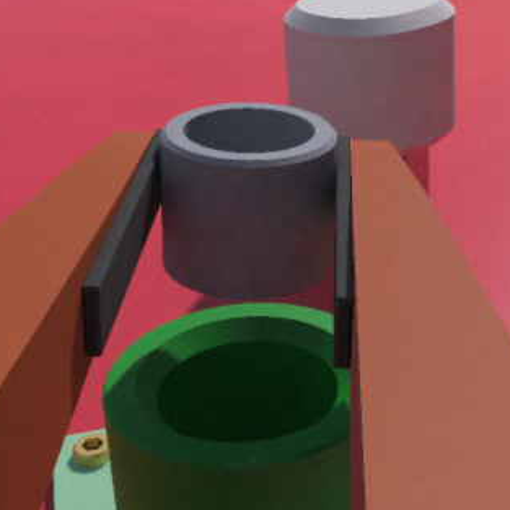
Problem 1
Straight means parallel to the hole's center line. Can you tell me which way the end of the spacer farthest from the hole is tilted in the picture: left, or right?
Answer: Right
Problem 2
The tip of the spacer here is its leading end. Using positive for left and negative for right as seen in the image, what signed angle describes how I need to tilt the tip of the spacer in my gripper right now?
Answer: -5°
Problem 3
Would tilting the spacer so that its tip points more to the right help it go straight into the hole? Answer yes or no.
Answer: yes
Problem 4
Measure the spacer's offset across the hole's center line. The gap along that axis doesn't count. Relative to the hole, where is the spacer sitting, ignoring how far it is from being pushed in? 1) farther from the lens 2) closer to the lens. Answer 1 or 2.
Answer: 1
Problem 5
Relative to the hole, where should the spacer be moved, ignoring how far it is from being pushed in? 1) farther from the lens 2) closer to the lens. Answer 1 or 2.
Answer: 2
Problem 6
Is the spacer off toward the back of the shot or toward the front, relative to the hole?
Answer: Toward the back
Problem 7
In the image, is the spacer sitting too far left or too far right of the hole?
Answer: Right
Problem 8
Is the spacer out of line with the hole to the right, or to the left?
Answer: right
